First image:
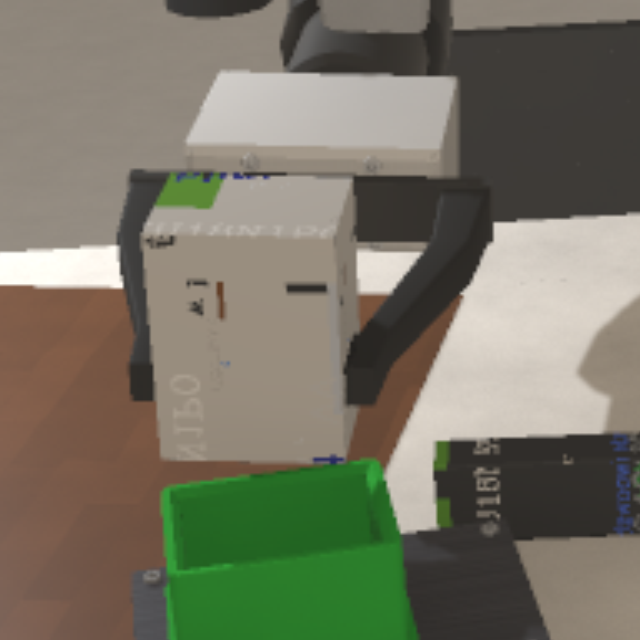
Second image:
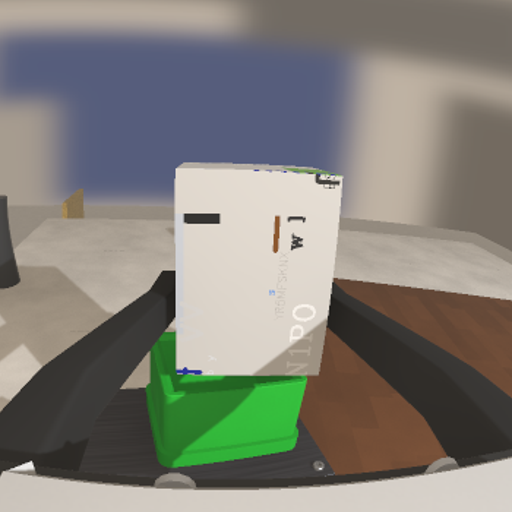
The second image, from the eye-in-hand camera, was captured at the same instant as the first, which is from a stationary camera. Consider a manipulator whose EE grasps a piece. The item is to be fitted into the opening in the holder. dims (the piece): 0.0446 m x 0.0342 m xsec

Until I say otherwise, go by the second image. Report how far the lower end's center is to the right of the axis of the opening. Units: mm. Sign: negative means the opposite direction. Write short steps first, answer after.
Lower end at [244, 349], opening at [224, 356]
Gap along the axis ≈ 14.8 mm
Pushed straight in, it lands at [240, 383]
Its miss has a component of 18.6 px to the right
Scale that way ≈ 2.61 px/mm
Offset = 18.6 / 2.61 = 7.1 mm
So: 7.1
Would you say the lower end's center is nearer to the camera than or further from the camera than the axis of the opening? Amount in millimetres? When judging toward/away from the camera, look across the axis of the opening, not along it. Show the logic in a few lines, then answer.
The second image: lower end at [244, 349], opening at [224, 356]
The first image: lower end at [264, 426], opening at [278, 514]
Let g be the gap along the axis, d the offset away from the second image's camera, and s the offset to the right in the second image
s ≈ 7.1 mm
In the second image it looks 3.0 mm out along the axis: 0.85 g + 0.53 d - 0.01 s = 3.0
In the first image it looks 22.2 mm out along the axis: 0.87 g - 0.46 d + 0.16 s = 22.2
Solving: g = 14.8 mm, d = -17.9 mm
So: nearer, 17.9 mm
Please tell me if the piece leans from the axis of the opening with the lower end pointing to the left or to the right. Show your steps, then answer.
Lower end at [244, 349]
50 mm back along its center line: [252, 203]
If it were straight, that would be at [261, 205]
The difference has a component of 9.1 px to the left
At about 3.3 px/mm, that's 9.1 / 3.3 = 2.8 mm
Its top leans asin(2.8 / 50) = 3° that way, so its lower end points to the right
So: right
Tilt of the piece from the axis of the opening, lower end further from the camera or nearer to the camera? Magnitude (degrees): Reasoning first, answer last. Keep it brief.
If it were straight, the piece would be seen about 59° from end-on
It's seen about 62° from end-on
Its top leans 62 - 59 = 3° further from the camera, so its lower end points nearer to the camera
So: nearer, 3°
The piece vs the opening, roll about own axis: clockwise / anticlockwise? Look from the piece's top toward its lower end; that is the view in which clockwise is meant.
clockwise
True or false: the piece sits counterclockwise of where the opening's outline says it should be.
False.
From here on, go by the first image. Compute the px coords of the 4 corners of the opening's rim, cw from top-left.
[177, 492], [364, 466], [383, 537], [185, 565]
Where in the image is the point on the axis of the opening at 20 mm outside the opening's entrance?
[270, 442]
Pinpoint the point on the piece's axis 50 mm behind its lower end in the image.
[253, 247]
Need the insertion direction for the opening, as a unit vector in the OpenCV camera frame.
[0.03, 0.92, 0.40]
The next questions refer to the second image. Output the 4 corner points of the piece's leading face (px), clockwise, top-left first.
[182, 327], [297, 328], [318, 375], [176, 374]
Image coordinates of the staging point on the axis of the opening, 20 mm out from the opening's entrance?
[229, 311]
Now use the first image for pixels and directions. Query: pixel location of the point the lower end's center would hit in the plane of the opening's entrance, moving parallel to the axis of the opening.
[270, 478]
